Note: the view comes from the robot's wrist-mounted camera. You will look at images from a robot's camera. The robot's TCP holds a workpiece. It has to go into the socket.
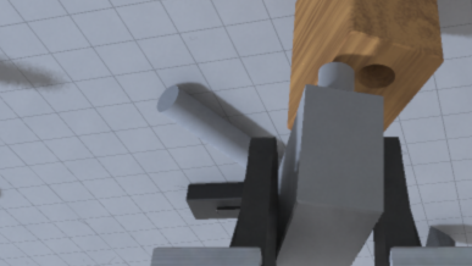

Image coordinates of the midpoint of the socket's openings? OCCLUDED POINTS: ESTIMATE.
(360, 97)
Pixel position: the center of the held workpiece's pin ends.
(328, 92)
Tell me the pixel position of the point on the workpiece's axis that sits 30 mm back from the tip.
(321, 216)
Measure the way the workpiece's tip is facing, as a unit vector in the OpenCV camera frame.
[0.06, -0.79, 0.62]
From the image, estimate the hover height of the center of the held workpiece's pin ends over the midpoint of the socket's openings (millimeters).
1 mm
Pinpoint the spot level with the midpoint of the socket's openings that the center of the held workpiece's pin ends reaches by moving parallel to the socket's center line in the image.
(328, 87)
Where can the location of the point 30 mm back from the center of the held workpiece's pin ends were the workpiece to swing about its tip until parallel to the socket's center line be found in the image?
(326, 214)
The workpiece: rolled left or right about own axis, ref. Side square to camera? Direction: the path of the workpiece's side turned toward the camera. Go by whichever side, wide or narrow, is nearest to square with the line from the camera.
Right
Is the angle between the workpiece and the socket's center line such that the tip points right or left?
Right
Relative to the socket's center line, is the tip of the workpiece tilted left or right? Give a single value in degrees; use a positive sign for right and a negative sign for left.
+2
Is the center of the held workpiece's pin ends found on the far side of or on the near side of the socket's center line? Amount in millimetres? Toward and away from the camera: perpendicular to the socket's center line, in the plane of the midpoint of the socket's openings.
Near side, 4 mm
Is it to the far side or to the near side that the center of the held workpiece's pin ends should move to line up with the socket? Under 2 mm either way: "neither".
Far side
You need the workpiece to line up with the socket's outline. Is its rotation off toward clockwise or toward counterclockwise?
It's off toward counterclockwise.
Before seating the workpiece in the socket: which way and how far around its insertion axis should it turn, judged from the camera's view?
clockwise 11°
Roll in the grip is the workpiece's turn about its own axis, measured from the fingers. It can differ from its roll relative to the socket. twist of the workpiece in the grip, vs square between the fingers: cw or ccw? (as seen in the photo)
cw
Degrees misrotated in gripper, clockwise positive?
+12°
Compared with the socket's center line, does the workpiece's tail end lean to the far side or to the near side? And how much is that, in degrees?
Far side, 2°
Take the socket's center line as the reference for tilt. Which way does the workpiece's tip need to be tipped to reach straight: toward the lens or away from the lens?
Away from the lens, by 2°.
